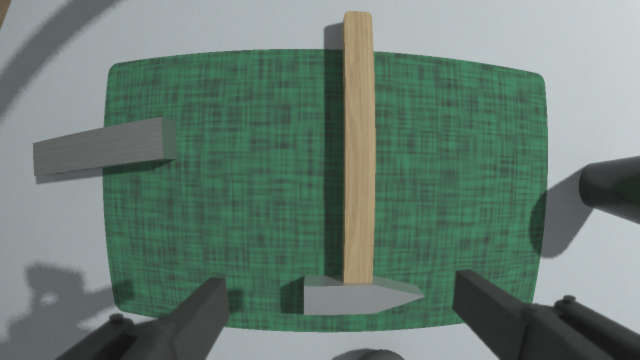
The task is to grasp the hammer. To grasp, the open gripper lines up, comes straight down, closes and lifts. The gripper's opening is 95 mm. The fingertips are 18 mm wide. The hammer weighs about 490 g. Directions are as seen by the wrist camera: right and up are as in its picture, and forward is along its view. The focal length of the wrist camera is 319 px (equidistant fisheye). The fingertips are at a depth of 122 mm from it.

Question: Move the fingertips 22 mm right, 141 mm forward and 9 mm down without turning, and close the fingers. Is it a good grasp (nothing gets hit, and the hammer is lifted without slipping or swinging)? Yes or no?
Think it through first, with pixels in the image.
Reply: Open fingertips: (301, 249) and (412, 245)
Their height above the table: 8 mm
Way in: clear.
The fingers overlap it by 11 mm from their tips.
Width at the pads: 23 mm
Once gripped, the pads press on it head-on.
Weight: about 490 g
Center of mass: (353, 276), 25 mm horizontally from the middle of where it's gripped
The pads can hold that.
Answer: Yes

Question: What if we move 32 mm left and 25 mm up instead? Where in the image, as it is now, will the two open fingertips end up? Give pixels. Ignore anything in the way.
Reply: (155, 234) and (384, 235)

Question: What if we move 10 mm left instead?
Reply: (205, 296) and (432, 292)

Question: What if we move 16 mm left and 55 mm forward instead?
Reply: (227, 263) and (390, 261)

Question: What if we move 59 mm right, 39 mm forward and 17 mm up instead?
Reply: (360, 241) and (517, 230)

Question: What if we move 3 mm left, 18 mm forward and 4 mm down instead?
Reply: (232, 292) and (433, 287)

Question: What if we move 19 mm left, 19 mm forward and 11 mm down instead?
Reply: (203, 302) and (401, 301)
